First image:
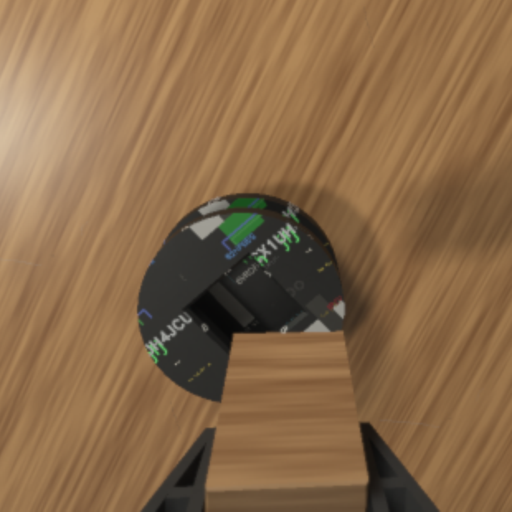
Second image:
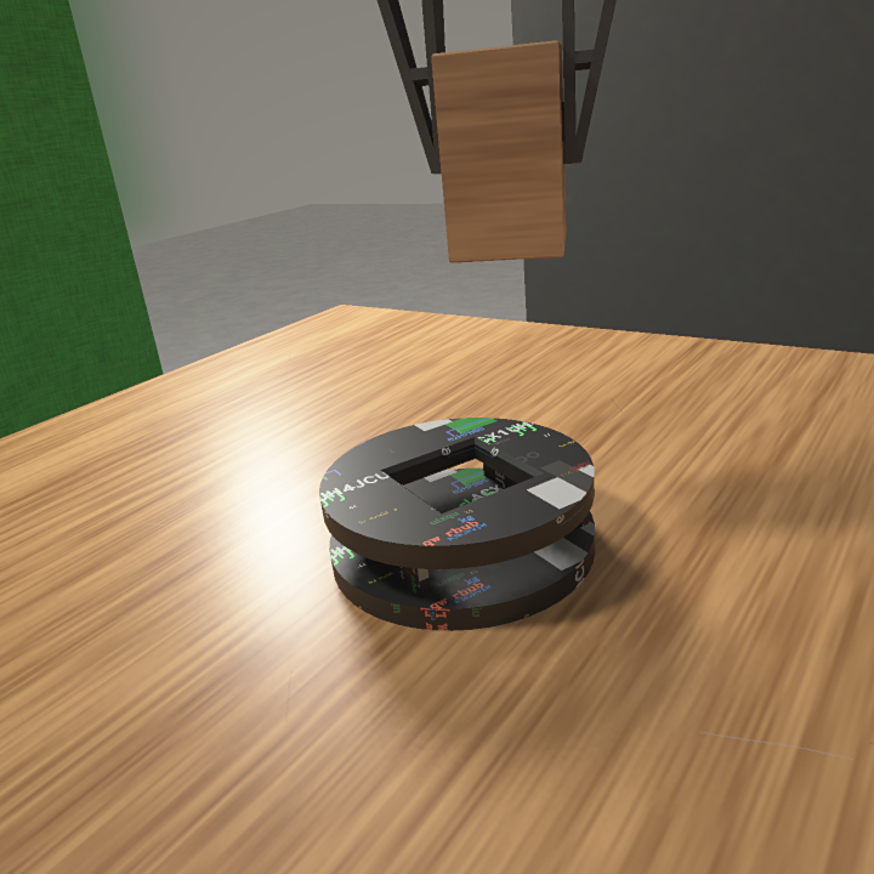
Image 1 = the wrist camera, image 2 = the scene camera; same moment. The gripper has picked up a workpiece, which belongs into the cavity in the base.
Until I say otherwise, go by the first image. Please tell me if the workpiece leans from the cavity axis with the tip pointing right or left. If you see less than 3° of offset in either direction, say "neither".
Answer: neither
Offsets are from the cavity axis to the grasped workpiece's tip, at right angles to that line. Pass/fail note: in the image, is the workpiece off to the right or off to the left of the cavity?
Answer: Off to the right
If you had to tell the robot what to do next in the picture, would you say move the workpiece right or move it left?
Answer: I'd say move it left.
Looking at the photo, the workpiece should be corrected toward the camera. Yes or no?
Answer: No
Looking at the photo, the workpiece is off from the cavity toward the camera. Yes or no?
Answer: Yes
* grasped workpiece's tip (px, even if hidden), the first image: [288, 380]
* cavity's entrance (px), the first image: [245, 311]
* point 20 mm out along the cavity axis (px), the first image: [240, 339]
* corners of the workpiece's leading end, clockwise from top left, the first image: [236, 334], [341, 332], [338, 424], [236, 428]
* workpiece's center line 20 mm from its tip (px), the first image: [288, 434]
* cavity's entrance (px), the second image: [459, 471]
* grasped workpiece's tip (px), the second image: [510, 248]
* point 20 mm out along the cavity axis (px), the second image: [454, 410]
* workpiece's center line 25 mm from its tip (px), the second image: [505, 154]
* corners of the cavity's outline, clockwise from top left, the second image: [386, 470], [473, 439], [536, 473], [443, 510]
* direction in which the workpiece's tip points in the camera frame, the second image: [0.09, 0.90, 0.42]
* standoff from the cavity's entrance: 63.2 mm
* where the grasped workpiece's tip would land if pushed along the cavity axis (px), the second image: [521, 451]
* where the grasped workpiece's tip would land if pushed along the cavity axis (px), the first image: [290, 278]
